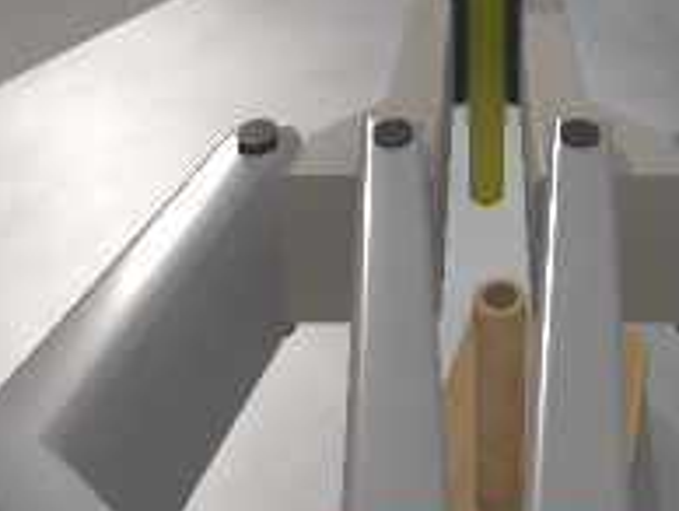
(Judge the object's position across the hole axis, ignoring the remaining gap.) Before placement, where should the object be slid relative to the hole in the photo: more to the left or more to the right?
It should be slid more to the right.
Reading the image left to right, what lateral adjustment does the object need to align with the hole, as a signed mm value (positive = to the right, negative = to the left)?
+2.5 mm
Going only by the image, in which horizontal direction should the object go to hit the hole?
Rightward
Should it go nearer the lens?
No
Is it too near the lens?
Yes
